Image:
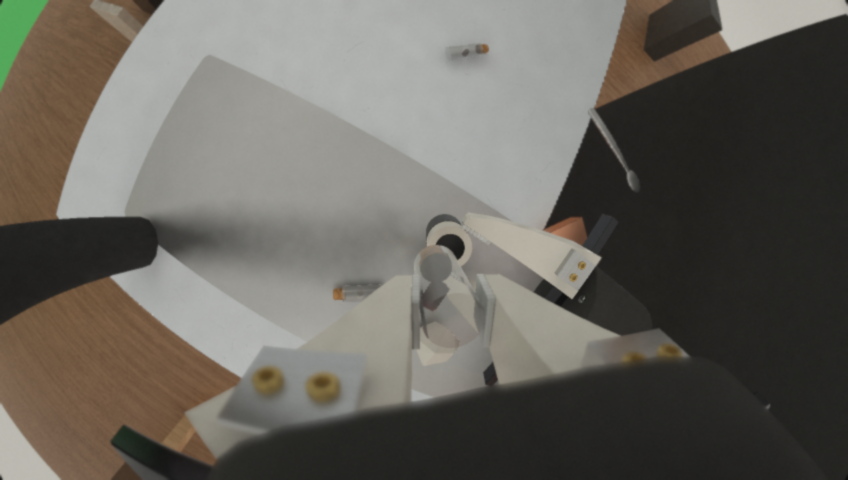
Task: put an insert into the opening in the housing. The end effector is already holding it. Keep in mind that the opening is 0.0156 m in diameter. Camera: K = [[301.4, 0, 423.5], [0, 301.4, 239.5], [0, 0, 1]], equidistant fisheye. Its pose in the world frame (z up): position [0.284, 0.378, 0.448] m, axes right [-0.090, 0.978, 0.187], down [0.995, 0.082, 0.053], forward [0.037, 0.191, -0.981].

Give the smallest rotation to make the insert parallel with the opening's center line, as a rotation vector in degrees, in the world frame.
[3, 1, -1]

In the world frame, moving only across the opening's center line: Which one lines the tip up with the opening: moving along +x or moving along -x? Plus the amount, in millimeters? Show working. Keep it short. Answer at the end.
Move right ≈ 9.4 mm, along [-0.33, 0.92, 0.21]
Move to the far side ≈ 1.8 mm, along [0.92, 0.36, -0.16]
x: 9.4 × -0.33 + 1.8 × 0.92 = -1.4 mm
Answer: -x, 1.4 mm

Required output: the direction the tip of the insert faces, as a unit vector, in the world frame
[-0.22, 0.08, -0.97]

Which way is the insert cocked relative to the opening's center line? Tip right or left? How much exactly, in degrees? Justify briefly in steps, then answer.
Tip at [432, 257]
50 mm back along its center line: [449, 307]
If it were straight, that would be at [440, 308]
The difference has a component of 9.3 px right
At about 3.13 px/mm, that's 9.3 / 3.13 = 3.0 mm
Its rear end leans asin(3.0 / 50) = 3° that way, so its tip points left
Answer: Left, 3°
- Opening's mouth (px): [450, 248]
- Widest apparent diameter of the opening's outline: 30 px
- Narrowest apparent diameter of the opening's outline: 28 px
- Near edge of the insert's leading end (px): [429, 246]
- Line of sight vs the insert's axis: 20°
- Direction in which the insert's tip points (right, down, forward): [-0.08, -0.27, 0.96]
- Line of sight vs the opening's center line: 18°
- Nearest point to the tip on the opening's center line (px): [452, 256]
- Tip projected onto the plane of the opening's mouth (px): [431, 249]
